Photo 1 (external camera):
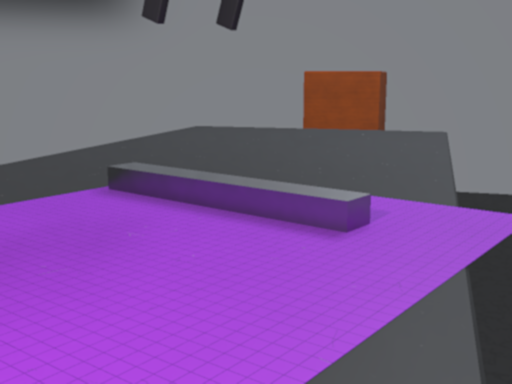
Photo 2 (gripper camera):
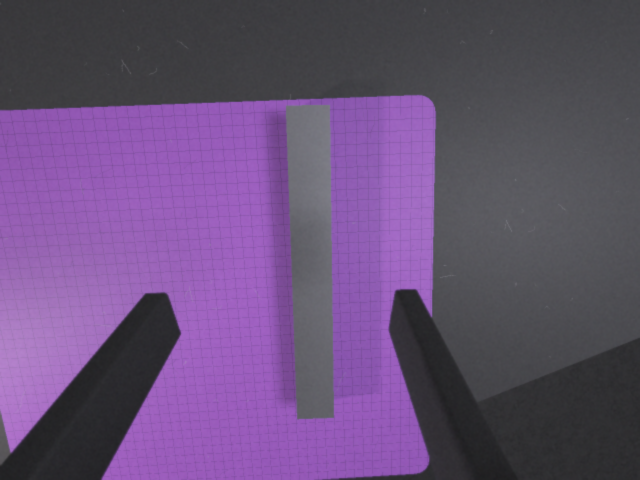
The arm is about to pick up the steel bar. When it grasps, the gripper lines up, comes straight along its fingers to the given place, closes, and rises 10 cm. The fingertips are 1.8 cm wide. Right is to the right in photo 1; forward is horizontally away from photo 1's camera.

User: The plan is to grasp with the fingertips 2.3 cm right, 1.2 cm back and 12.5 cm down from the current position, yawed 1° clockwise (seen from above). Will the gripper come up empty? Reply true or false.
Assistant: false
